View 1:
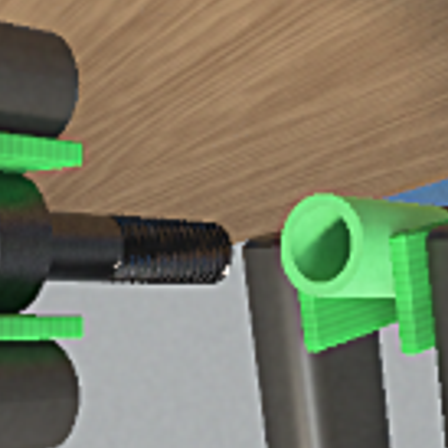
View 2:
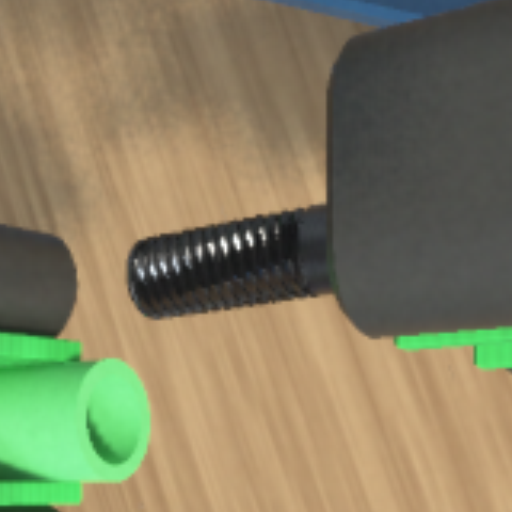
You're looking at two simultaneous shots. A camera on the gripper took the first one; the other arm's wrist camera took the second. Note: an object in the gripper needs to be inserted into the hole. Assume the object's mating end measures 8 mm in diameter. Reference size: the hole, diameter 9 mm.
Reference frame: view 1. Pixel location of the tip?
(212, 253)
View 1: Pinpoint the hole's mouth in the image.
(320, 245)
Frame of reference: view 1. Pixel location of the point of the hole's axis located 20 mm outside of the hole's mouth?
(204, 239)
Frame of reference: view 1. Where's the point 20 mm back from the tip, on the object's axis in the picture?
(86, 247)
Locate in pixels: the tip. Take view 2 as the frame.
(147, 279)
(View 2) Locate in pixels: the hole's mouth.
(114, 420)
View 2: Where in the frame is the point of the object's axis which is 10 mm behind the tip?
(238, 264)
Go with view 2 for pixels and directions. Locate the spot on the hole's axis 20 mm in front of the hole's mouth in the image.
(295, 412)
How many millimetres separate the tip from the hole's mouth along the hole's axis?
4.5 mm
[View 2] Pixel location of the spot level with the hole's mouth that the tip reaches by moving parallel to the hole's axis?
(110, 284)
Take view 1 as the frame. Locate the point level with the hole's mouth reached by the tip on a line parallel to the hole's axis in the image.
(236, 254)
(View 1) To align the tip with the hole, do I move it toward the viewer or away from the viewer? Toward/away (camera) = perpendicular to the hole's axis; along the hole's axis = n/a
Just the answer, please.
Toward
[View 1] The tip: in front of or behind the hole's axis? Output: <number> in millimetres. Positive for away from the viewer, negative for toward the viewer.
13.3
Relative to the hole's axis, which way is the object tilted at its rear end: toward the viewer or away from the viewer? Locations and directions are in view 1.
Away
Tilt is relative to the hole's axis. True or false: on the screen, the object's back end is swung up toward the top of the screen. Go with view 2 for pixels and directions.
True
